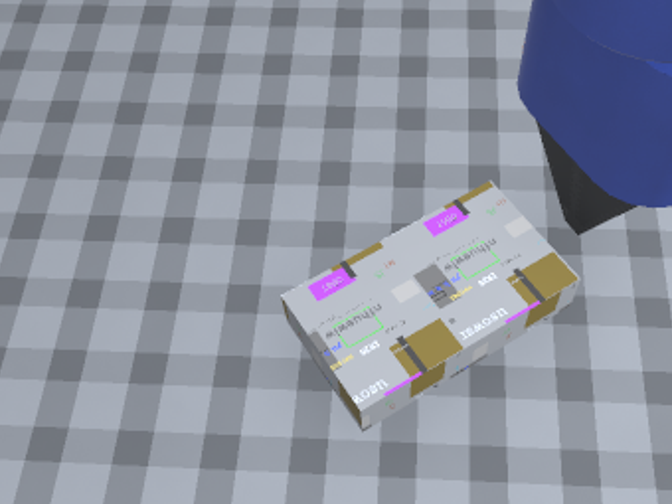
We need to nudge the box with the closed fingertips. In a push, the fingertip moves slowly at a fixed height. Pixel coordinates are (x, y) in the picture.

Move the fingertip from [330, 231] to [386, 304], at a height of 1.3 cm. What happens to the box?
It slides, and turns counterclockwise by about 20° (seen from above).
